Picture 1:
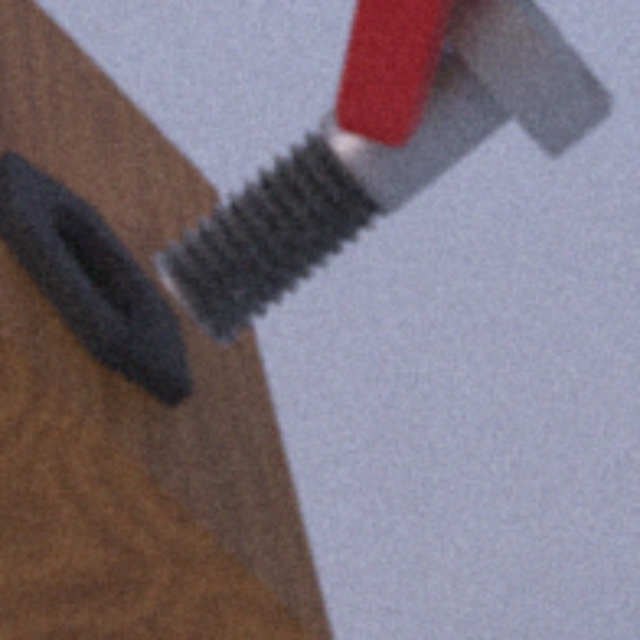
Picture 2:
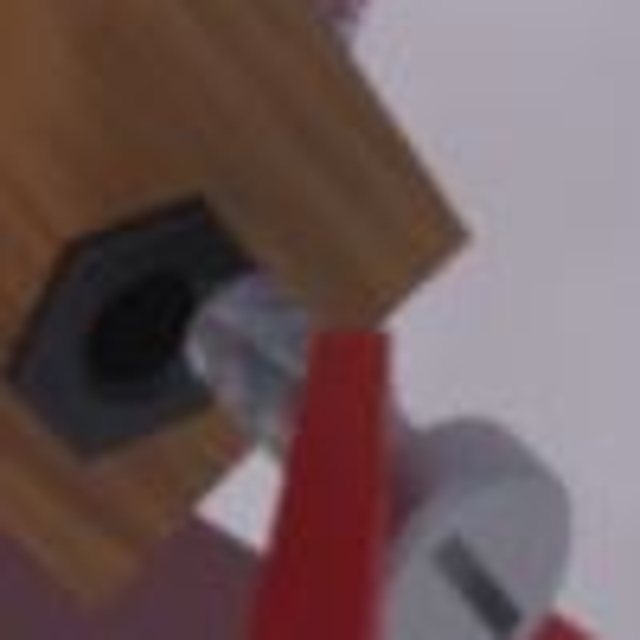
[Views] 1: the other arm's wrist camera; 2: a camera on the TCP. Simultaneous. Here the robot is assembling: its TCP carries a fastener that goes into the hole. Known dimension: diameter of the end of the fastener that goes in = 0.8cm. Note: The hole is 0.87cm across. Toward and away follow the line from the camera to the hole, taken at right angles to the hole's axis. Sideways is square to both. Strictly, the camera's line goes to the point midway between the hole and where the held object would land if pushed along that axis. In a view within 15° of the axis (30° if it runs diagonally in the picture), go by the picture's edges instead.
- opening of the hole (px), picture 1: (103, 266)
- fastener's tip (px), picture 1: (188, 302)
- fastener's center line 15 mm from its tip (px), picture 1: (367, 158)
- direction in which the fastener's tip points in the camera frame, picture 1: [-0.76, 0.63, 0.14]
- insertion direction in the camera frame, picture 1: [-0.75, 0.63, 0.20]
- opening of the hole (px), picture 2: (150, 338)
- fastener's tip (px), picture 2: (236, 326)
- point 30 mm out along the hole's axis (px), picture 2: (380, 632)
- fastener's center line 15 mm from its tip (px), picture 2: (347, 447)
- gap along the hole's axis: 2.9 mm
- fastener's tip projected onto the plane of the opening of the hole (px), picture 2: (217, 303)
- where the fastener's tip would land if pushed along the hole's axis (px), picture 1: (154, 329)

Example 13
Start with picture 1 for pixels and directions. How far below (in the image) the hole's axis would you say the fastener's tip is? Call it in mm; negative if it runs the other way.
5.3

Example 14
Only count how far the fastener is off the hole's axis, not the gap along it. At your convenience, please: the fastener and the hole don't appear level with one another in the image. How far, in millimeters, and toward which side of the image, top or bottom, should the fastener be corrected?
Toward the top, 5.3 mm

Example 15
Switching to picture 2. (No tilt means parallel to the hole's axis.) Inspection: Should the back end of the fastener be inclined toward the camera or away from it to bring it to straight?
The back end should be inclined 3° away from the camera.
